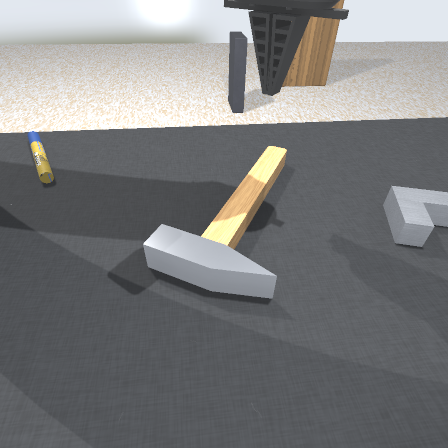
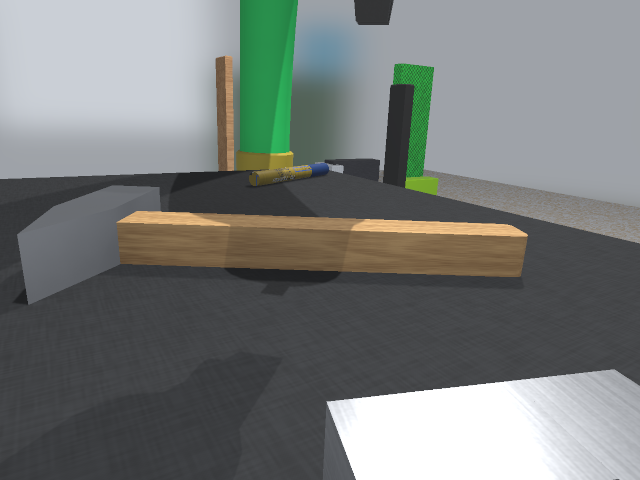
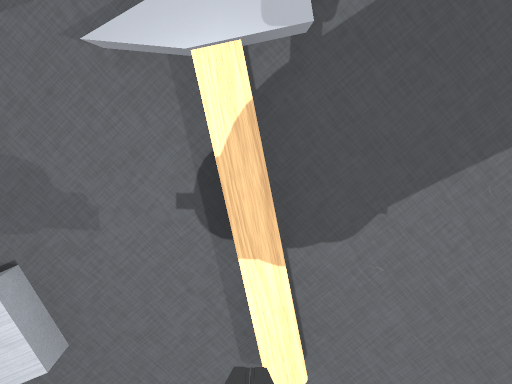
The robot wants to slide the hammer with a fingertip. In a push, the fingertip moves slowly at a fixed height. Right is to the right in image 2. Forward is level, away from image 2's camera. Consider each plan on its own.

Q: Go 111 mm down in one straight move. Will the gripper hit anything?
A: Yes

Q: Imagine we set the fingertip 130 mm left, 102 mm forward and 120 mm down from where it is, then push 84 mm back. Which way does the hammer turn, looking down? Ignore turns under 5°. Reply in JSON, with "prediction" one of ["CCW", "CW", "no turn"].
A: {"prediction": "no turn"}

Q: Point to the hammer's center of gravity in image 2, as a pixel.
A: [128, 228]

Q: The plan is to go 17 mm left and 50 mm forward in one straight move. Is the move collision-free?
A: Yes

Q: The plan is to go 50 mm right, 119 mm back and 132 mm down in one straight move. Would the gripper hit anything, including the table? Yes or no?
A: Yes

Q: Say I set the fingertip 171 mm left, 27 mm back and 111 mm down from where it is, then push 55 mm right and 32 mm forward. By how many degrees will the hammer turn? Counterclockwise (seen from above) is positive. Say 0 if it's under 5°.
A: 27

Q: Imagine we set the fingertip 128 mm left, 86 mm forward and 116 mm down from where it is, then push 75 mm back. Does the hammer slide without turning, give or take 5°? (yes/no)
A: yes
